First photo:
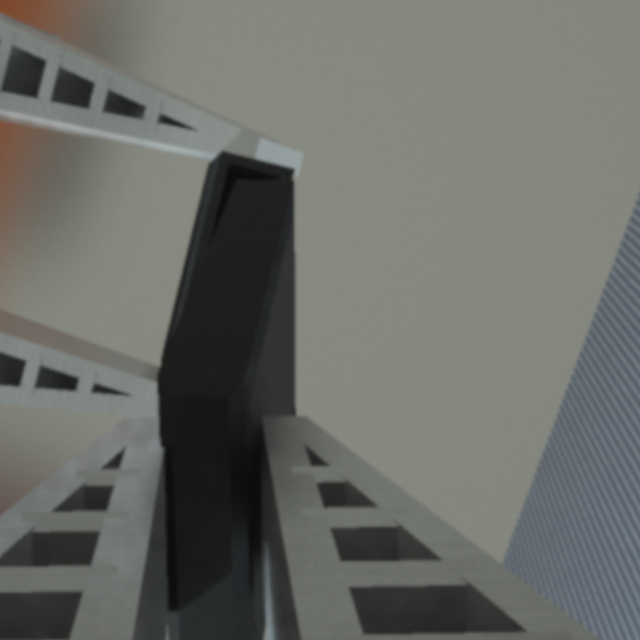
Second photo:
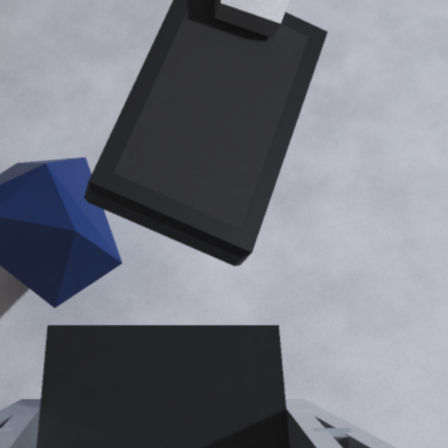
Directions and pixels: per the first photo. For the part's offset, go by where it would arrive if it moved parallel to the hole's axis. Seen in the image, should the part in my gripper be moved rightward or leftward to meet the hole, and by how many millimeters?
Leftward, 3.8 mm

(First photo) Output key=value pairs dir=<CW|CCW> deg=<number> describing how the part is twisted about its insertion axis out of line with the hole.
dir=CCW deg=14.4

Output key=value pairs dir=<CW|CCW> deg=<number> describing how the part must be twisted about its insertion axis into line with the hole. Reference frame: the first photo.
dir=CW deg=14.4

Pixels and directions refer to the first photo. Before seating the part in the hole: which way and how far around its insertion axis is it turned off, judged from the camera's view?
counterclockwise 14.4°

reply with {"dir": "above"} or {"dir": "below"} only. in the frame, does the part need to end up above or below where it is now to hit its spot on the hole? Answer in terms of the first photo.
{"dir": "above"}

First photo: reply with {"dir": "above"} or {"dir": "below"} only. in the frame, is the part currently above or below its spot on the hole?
{"dir": "below"}

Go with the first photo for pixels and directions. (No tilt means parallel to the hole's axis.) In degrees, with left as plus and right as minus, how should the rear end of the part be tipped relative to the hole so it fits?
-10.0°

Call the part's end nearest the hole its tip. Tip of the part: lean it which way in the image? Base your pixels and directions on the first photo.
Left

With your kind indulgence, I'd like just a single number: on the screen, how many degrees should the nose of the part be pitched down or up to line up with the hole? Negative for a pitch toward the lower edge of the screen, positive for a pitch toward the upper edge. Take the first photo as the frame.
-17.8°
